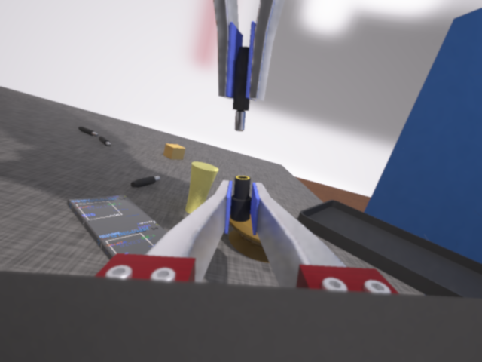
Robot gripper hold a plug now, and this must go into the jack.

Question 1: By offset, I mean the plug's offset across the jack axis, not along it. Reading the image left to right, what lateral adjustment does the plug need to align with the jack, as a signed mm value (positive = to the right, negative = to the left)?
+3.8 mm

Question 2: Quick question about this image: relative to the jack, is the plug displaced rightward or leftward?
It's displaced leftward.
